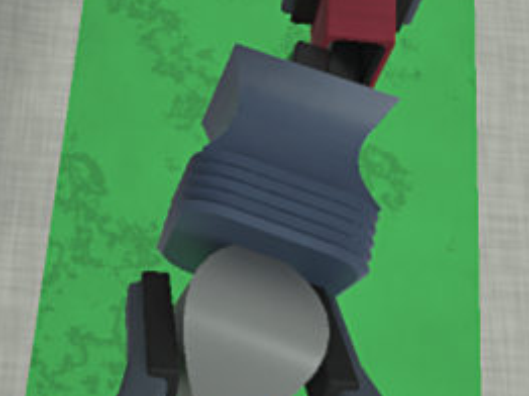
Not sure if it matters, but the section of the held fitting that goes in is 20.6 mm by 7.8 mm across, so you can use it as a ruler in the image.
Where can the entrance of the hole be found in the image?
(348, 67)
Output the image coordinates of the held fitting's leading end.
(301, 67)
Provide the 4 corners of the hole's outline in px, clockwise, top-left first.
(335, 41), (382, 45), (361, 91), (318, 86)
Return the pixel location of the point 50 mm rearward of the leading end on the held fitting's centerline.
(246, 287)
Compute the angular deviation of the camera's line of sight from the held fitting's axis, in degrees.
58 degrees
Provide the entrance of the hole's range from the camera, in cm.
18.5 cm
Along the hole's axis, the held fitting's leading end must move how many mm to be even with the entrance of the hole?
1.3 mm
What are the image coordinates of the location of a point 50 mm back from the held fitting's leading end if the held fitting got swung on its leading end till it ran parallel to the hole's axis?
(290, 304)
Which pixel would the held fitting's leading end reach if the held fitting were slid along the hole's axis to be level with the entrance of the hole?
(302, 61)
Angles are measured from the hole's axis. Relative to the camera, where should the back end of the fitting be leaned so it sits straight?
Away from the camera
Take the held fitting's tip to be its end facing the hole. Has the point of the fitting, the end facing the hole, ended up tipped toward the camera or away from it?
Away from it
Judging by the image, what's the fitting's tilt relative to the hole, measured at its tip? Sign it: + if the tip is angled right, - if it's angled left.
9°
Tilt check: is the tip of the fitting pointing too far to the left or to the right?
right
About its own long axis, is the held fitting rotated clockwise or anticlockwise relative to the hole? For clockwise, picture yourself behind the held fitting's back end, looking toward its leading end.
Clockwise
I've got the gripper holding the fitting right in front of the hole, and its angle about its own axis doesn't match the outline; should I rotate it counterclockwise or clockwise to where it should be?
Rotate it 8° counterclockwise.
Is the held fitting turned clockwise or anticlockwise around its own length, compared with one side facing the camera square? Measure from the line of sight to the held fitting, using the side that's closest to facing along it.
Clockwise
